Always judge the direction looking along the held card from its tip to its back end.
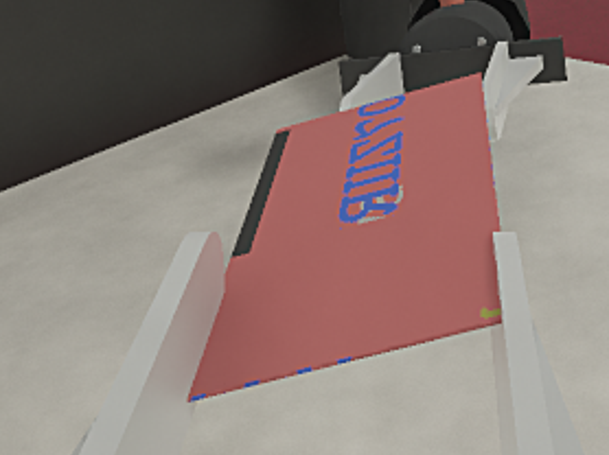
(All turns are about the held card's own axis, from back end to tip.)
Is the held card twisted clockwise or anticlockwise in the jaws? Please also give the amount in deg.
17 deg clockwise

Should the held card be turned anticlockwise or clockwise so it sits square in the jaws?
anticlockwise
